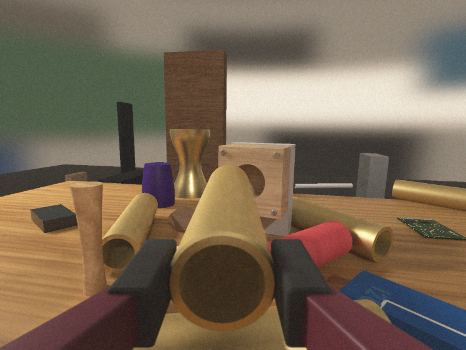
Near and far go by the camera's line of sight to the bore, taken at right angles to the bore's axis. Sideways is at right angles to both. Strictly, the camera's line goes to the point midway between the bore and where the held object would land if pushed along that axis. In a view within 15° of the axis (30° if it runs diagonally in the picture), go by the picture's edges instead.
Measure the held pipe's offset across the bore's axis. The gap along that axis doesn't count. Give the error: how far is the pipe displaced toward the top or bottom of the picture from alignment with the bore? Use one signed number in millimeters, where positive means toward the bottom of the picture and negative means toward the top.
-4.6 mm
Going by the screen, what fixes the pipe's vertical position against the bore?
Bring it lower
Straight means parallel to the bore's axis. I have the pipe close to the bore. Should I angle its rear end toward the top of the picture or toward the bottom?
Top
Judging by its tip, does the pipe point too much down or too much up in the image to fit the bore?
up
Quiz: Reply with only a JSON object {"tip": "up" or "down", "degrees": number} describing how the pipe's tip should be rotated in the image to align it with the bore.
{"tip": "down", "degrees": 11}
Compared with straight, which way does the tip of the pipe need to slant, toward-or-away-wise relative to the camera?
Toward the camera
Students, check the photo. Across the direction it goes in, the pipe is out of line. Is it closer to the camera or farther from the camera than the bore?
Closer
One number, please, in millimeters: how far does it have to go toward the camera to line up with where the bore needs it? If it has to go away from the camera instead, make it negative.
-2.5 mm
